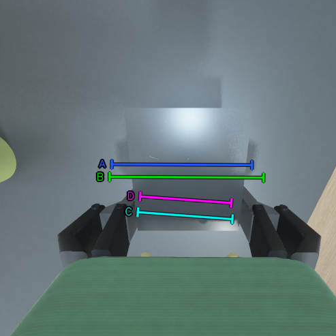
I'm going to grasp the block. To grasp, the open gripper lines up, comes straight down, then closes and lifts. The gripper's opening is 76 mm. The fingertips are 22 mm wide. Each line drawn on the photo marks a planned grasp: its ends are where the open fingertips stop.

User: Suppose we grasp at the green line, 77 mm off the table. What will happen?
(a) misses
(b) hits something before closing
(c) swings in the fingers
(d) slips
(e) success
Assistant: a
